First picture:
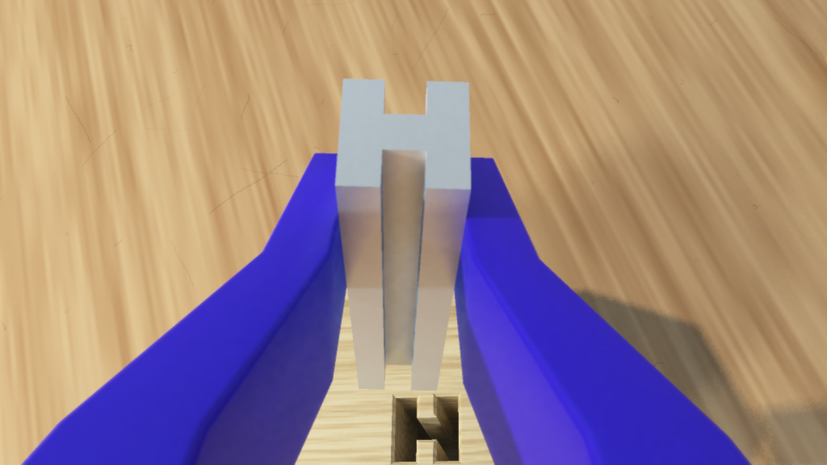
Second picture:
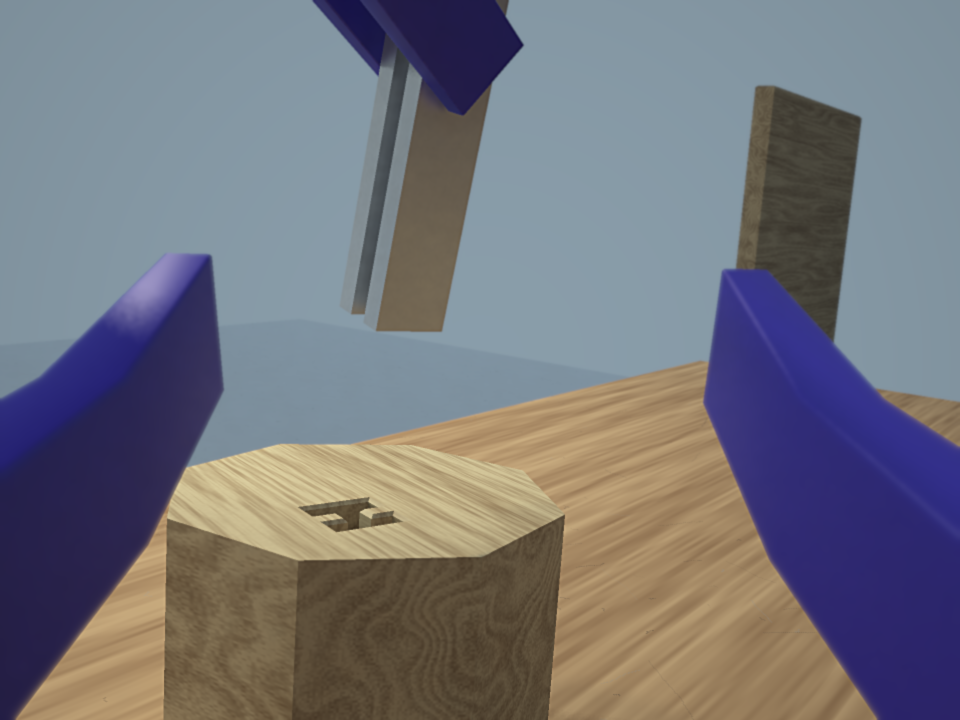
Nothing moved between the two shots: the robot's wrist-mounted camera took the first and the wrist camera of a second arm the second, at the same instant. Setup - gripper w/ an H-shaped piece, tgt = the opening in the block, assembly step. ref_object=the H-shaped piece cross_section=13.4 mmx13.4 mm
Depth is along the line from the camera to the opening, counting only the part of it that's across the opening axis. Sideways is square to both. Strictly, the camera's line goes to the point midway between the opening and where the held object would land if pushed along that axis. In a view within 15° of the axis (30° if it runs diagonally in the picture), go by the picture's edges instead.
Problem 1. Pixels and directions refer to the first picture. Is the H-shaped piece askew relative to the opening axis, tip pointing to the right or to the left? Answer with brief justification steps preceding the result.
Tip at [398, 352]
50 mm back along its center line: [402, 209]
If it were straight, that would be at [323, 223]
The difference has a component of 73.8 px to the right
At about 8.33 px/mm, that's 73.8 / 8.33 = 8.9 mm
Its tail end leans asin(8.9 / 50) = 10° that way, so its tip points to the left
Answer: left
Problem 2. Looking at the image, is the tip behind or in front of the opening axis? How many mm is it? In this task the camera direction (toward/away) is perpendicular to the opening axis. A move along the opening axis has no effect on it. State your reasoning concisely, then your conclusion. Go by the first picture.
The first picture: tip at [398, 352], opening at [426, 427]
The second picture: tip at [390, 319], opening at [354, 513]
Let g be the gap along the axis, d the offset away from the first picture's camera, and s the offset to the right in the first picture
s ≈ 3.0 mm
In the first picture it looks 13.3 mm out along the axis: 0.27 g + 0.96 d - 0.03 s = 13.3
In the second picture it looks 33.9 mm out along the axis: 0.95 g + 0.28 d - 0.15 s = 33.9
Solving: g = 34.9 mm, d = 4.1 mm
Answer: 4.1 mm behind
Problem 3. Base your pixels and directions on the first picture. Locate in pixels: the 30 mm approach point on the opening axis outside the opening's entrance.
[401, 389]
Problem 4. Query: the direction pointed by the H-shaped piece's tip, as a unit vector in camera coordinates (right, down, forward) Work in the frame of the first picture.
[-0.03, 0.48, 0.88]
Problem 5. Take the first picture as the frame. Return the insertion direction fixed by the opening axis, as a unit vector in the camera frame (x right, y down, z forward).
[0.16, 0.44, 0.88]
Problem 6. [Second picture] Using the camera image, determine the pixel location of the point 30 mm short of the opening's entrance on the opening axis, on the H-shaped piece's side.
[362, 347]
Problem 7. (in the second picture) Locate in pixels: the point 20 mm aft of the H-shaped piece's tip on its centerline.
[411, 207]
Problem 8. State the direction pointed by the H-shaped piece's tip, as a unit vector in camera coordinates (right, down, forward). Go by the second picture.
[-0.20, 0.94, 0.29]
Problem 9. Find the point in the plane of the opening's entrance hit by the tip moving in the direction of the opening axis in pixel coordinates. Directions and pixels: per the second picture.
[380, 510]
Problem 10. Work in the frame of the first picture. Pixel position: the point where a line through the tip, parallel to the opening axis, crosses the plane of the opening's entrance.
[428, 403]
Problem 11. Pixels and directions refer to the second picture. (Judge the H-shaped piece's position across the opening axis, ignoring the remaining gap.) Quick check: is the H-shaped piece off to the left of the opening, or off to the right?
It's off to the right.
